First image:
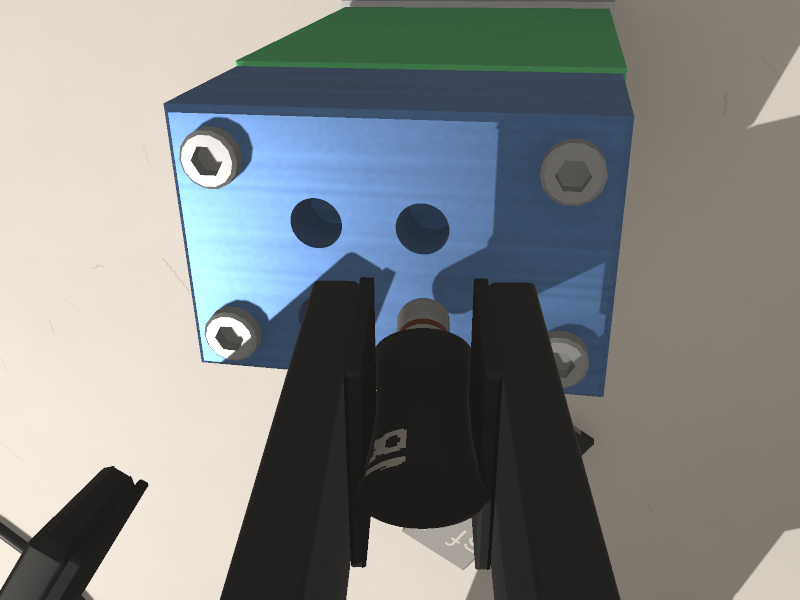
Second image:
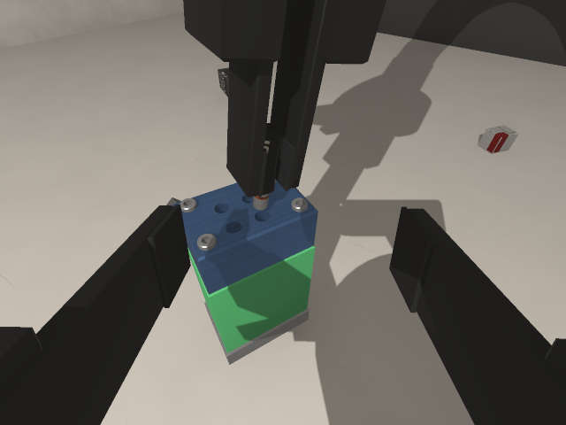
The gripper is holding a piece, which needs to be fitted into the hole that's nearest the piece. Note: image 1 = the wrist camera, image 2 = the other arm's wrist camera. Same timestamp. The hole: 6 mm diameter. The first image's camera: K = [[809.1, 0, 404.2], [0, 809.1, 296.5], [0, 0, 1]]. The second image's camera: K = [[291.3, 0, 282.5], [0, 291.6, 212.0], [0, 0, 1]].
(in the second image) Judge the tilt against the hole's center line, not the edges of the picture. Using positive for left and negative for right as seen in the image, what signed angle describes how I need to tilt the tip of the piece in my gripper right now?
-8.4°
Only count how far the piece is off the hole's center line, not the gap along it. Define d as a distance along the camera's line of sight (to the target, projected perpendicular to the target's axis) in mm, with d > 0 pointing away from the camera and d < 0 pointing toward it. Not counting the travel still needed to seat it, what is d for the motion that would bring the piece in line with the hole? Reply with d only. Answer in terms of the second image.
-2.6
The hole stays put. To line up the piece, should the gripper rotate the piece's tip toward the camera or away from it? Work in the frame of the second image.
Rotate the tip 3.7° away from the camera.
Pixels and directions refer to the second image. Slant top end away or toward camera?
toward
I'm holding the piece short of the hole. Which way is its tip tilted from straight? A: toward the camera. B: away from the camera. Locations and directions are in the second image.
A
